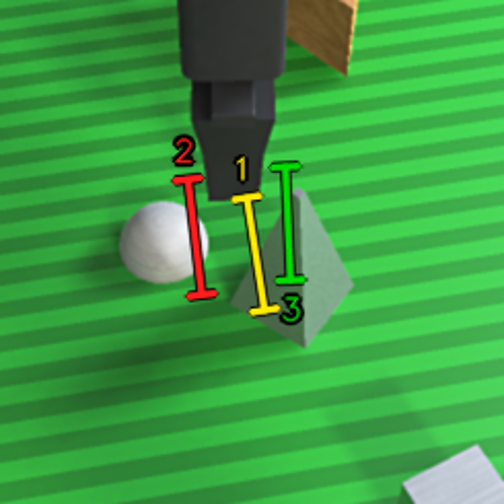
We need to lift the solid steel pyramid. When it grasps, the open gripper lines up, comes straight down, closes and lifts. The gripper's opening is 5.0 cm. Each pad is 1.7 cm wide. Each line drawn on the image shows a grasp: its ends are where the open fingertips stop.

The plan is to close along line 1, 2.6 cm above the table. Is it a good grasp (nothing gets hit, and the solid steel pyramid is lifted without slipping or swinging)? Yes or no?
No
